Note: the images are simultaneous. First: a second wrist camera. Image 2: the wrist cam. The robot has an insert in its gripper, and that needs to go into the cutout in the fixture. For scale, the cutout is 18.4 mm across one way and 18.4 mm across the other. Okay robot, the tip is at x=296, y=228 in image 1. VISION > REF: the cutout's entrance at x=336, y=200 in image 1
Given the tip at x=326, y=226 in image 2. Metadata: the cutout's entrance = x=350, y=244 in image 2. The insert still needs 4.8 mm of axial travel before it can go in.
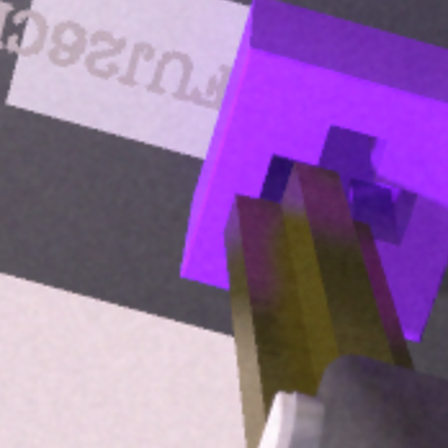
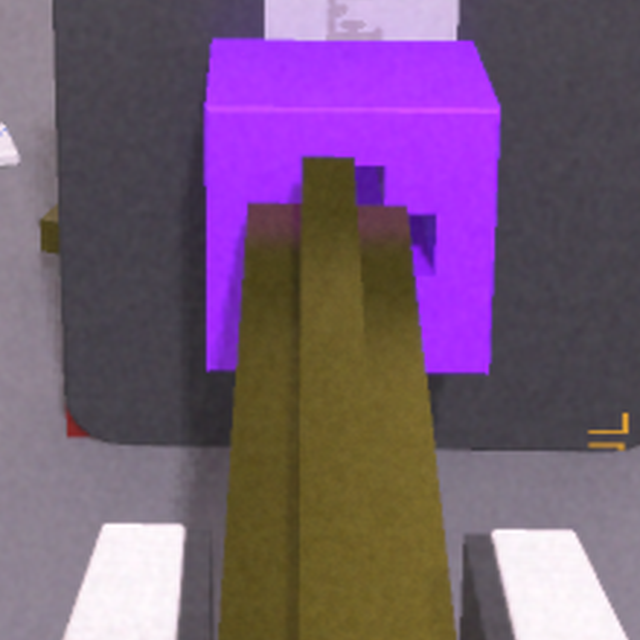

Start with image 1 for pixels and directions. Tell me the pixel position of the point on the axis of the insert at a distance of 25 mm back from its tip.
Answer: x=321, y=348

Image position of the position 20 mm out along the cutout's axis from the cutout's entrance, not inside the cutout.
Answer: x=342, y=278

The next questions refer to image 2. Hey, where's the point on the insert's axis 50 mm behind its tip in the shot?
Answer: x=334, y=580

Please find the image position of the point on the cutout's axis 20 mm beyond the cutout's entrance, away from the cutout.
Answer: x=361, y=336

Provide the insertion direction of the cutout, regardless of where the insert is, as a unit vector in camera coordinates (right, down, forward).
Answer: [0.03, -0.24, 0.97]

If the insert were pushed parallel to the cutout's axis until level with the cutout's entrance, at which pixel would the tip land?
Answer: x=324, y=207

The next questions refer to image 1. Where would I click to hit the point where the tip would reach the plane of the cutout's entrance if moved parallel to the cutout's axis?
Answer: x=296, y=210

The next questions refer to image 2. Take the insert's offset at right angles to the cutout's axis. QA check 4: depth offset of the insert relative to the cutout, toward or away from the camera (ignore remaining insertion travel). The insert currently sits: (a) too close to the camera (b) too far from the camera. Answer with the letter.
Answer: a

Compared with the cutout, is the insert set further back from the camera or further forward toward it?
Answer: Further forward

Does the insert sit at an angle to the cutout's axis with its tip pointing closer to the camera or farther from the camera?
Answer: Closer

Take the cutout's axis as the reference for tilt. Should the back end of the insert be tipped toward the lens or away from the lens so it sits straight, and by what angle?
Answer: Toward the lens, 6°

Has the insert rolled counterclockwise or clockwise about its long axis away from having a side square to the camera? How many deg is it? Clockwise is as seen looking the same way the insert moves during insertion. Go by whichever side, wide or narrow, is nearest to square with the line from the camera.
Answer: Clockwise, 2 degrees

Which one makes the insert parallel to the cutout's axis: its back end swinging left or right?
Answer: Right

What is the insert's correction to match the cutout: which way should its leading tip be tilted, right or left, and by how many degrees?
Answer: Left, 2 degrees

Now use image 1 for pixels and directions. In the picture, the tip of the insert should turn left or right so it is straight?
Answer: right
